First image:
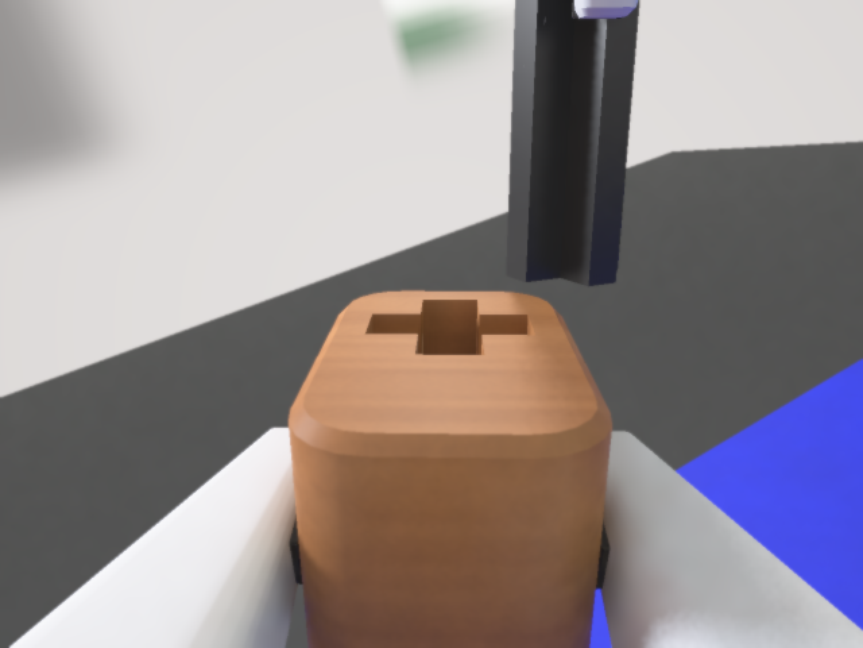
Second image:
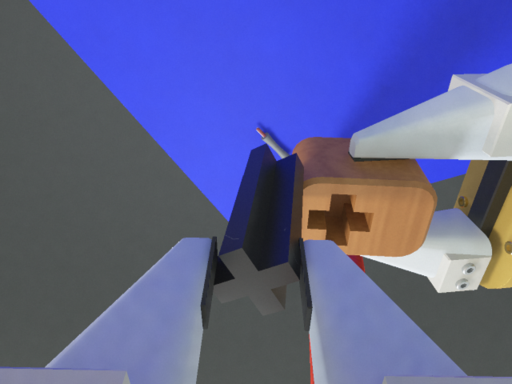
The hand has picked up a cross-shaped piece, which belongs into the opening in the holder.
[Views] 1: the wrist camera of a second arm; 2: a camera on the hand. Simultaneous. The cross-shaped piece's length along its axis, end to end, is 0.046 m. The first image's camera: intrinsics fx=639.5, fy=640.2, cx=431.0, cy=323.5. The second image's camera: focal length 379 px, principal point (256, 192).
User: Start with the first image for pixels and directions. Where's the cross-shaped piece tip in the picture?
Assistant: (562, 273)
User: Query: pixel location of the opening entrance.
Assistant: (449, 323)
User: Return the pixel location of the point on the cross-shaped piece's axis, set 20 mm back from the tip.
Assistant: (570, 141)
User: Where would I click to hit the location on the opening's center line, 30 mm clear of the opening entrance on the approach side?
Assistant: (451, 68)
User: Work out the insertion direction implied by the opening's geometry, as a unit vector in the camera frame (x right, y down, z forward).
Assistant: [0.00, 0.94, 0.33]
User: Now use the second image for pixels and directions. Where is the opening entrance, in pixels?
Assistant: (339, 221)
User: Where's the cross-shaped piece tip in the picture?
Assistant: (272, 171)
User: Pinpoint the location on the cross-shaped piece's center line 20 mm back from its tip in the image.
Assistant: (266, 208)
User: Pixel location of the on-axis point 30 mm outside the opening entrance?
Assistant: (353, 290)
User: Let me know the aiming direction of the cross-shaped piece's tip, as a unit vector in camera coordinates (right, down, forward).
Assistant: [0.12, -0.53, 0.84]
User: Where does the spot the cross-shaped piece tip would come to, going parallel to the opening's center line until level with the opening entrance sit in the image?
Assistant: (273, 170)
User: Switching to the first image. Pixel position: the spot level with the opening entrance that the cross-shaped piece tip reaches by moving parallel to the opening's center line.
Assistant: (562, 277)
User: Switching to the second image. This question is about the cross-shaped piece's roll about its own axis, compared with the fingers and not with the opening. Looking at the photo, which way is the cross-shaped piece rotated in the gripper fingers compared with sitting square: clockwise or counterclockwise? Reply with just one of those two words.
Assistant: counterclockwise
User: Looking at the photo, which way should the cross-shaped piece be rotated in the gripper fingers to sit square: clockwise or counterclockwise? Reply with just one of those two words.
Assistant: clockwise
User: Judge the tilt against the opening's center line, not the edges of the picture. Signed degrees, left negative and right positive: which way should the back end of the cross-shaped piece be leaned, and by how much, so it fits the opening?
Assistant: +3.1°
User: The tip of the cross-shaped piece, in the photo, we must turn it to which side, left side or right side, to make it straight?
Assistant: left
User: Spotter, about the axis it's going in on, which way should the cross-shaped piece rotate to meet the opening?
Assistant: Clockwise
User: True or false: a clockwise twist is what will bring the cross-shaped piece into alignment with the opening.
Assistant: True
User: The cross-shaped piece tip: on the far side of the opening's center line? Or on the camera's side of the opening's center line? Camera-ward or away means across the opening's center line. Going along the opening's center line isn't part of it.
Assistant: camera's side
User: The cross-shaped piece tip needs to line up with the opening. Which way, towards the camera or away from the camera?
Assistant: away
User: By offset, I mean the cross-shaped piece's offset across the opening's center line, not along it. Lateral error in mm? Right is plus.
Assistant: -19.4 mm
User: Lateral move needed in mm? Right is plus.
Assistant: 19.4 mm
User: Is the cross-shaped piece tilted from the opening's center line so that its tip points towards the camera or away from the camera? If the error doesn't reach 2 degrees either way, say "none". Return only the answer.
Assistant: none
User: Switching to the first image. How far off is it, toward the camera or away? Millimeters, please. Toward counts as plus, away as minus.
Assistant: -24.0 mm
